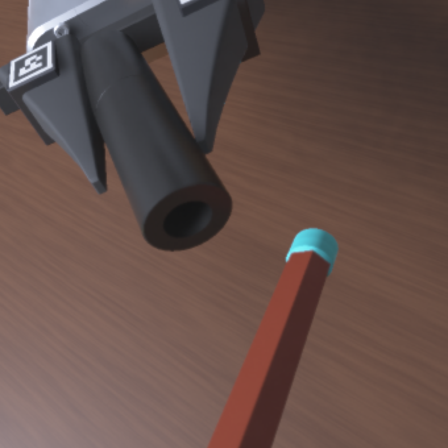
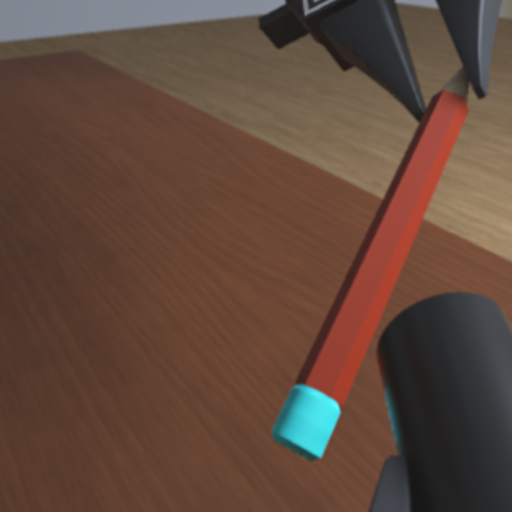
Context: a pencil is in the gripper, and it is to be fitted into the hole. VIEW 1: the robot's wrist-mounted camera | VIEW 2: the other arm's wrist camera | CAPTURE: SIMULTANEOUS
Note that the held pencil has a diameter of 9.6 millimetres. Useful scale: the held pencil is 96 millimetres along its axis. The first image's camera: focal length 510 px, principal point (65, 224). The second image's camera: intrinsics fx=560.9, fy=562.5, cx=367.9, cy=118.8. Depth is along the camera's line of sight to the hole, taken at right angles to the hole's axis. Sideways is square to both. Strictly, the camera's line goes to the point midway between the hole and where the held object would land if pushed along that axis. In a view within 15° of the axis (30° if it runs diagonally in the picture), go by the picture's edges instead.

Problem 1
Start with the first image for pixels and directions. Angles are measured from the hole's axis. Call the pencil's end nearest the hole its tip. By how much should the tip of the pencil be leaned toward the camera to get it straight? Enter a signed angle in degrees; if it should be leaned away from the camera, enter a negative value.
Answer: 33°
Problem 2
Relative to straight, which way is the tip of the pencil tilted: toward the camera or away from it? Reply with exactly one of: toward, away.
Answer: away
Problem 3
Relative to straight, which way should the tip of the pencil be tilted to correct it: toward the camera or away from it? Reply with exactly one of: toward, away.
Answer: toward
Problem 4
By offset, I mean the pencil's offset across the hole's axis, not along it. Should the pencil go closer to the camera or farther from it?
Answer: Closer
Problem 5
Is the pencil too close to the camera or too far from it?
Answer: Too far
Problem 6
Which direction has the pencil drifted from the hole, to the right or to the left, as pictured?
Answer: It has drifted to the right.
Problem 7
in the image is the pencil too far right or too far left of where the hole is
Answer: too far right
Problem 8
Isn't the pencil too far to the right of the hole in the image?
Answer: Yes
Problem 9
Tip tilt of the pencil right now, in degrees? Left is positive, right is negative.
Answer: -29°
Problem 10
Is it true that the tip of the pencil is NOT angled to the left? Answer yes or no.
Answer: yes
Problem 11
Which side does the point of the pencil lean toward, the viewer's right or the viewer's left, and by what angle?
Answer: The viewer's right, 29°
